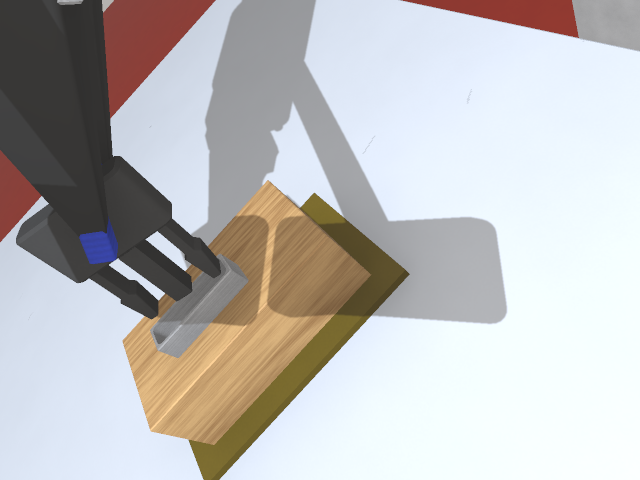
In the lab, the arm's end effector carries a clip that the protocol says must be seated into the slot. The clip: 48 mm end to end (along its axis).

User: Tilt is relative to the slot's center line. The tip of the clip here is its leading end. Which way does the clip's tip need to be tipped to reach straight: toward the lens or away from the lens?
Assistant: Away from the lens, by 2°.
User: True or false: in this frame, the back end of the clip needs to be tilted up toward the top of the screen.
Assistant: False
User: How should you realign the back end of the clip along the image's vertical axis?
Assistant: Tilt it down
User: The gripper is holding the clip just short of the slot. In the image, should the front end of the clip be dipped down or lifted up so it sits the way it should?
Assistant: up
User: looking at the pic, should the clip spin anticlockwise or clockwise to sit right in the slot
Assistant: anticlockwise
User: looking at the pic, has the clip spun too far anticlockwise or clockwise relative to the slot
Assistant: clockwise
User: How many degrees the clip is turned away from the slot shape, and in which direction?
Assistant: 15° clockwise
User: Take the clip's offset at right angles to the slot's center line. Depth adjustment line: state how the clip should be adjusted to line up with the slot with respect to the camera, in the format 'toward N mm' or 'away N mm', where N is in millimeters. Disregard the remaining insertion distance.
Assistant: toward 1.5 mm
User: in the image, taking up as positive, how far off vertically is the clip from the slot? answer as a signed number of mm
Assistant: +2.7 mm
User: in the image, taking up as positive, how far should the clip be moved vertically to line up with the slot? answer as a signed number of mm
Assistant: -2.7 mm
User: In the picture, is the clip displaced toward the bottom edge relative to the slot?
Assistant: No
